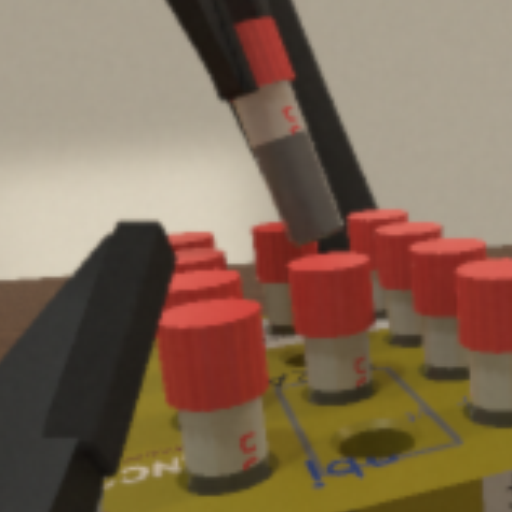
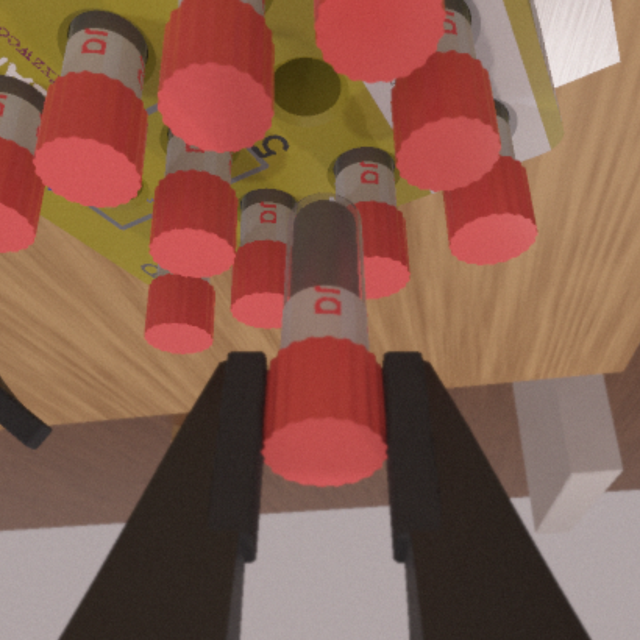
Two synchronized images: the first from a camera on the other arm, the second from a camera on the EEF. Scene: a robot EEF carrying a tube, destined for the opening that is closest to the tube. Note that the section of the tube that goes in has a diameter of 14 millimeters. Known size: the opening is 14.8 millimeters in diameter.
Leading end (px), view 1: [317, 237]
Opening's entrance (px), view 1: [314, 354]
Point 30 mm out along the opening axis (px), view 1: [302, 239]
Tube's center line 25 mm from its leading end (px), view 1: [280, 142]
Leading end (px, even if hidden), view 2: [324, 221]
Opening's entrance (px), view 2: [305, 93]
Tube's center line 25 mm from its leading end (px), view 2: [324, 313]
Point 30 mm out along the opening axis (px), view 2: [307, 212]
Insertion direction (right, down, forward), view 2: [-0.02, -0.92, 0.40]
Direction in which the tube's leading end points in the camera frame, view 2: [0.00, -0.78, 0.63]
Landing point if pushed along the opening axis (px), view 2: [321, 104]
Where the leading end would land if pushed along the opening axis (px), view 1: [328, 350]
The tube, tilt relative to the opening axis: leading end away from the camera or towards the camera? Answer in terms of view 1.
Towards
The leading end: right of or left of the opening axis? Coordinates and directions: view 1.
Right
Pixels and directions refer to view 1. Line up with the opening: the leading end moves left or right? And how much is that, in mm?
3.7 mm left
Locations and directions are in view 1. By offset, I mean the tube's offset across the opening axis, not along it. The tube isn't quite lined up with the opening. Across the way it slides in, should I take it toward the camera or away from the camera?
toward
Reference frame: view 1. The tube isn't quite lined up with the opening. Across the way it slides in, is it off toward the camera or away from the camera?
away
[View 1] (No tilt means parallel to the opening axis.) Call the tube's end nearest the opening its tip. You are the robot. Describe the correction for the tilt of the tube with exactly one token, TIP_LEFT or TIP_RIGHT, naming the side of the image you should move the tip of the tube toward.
TIP_LEFT
